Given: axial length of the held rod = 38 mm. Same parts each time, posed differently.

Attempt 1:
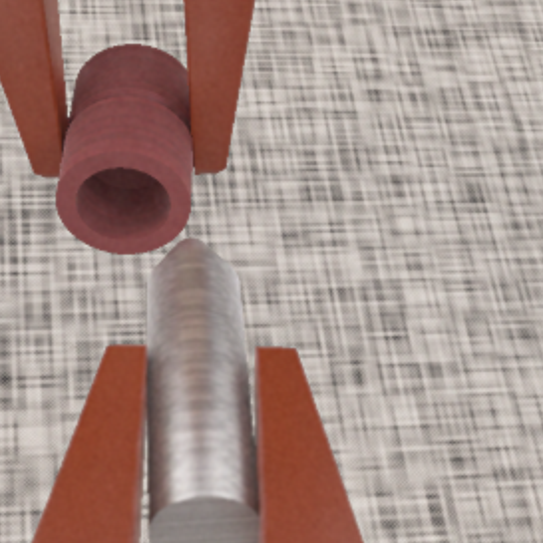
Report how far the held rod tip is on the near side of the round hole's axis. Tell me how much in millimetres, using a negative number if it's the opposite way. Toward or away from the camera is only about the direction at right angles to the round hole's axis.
3

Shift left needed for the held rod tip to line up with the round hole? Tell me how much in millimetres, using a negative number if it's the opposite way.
8
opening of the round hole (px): (123, 204)
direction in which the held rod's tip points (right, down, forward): [-0.04, -0.61, 0.79]

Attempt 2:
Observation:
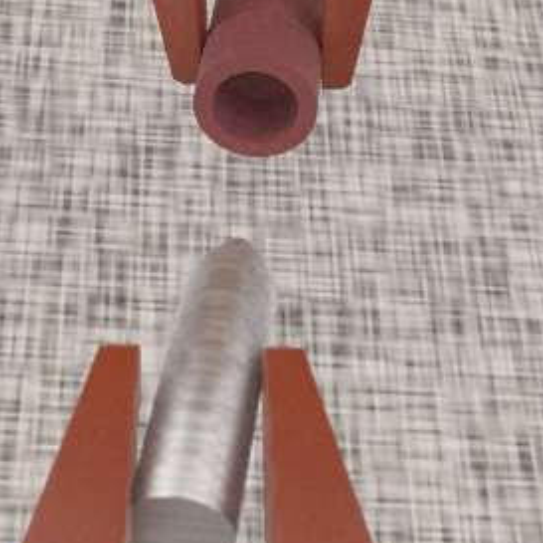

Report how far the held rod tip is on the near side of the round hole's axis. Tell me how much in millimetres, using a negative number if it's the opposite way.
1

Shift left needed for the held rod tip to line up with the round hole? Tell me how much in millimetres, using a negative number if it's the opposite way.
1
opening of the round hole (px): (254, 108)
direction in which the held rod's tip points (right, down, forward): [0.16, -0.62, 0.77]

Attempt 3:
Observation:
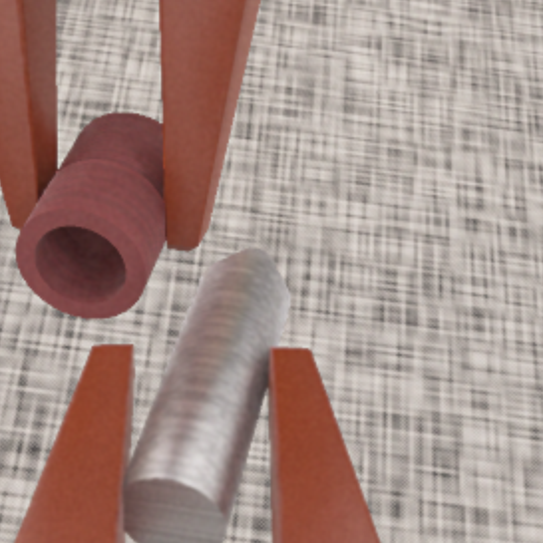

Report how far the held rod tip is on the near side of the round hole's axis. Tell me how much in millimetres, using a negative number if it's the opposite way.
12

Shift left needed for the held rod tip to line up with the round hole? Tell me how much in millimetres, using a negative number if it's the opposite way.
18
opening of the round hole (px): (80, 265)
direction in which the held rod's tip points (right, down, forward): [0.23, -0.55, 0.80]
